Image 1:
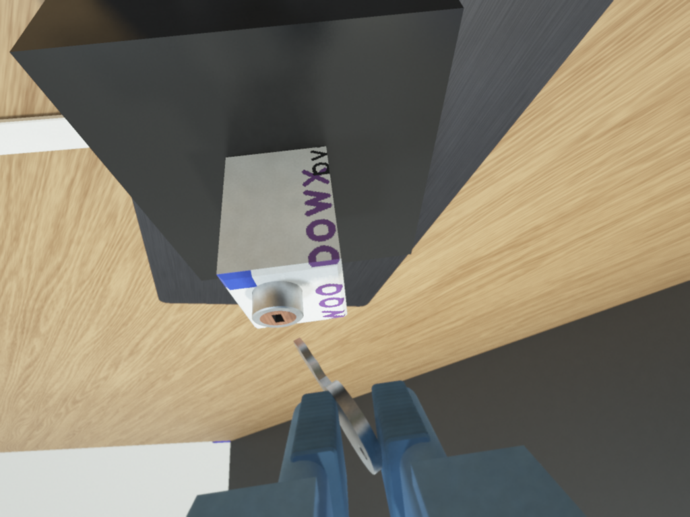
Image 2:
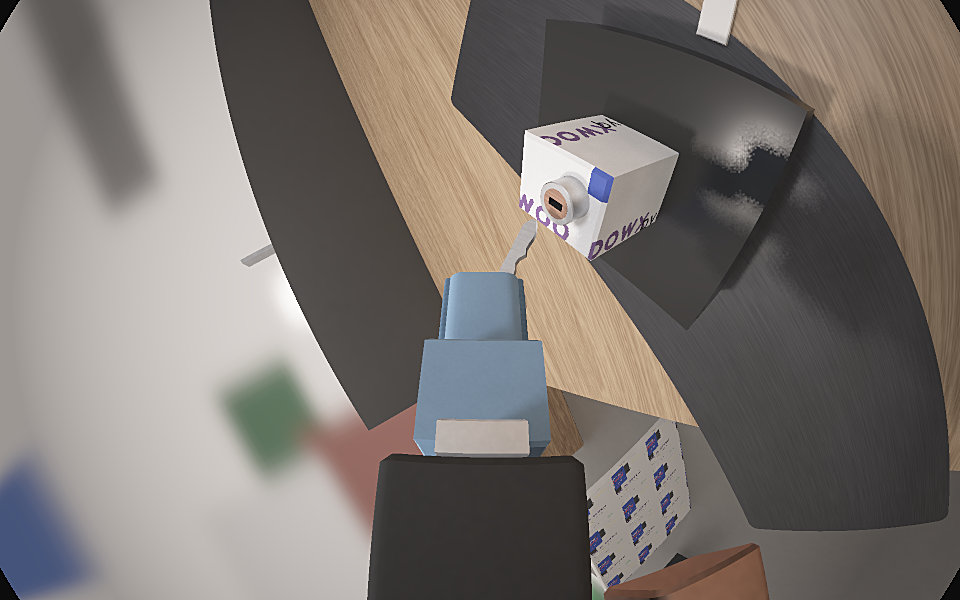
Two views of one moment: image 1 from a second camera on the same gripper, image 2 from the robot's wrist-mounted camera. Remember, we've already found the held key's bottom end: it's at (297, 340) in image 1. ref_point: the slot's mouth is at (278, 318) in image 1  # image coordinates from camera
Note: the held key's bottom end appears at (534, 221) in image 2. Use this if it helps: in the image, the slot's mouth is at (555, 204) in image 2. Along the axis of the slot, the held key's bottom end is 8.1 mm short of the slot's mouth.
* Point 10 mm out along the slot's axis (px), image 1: (278, 347)
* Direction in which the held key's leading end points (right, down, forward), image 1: [-0.53, -0.46, 0.72]
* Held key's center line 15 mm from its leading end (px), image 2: (517, 255)
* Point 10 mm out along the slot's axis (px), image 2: (535, 212)
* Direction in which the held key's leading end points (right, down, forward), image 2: [0.46, -0.87, 0.17]
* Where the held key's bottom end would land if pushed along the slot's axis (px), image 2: (550, 214)
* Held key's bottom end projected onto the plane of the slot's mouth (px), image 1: (295, 317)
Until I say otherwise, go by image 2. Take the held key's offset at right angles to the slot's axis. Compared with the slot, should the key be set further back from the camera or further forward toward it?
Further forward
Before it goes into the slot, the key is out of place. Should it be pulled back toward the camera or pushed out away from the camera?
Pulled back
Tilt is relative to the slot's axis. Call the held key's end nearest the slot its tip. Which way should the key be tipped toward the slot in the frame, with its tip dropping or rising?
dropping
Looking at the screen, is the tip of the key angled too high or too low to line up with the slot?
Too high
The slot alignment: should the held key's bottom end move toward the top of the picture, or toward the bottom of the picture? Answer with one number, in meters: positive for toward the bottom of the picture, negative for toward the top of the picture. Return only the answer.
-0.003
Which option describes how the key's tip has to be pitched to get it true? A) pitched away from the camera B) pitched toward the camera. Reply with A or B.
A
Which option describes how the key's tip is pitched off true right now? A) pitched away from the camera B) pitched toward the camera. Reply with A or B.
B
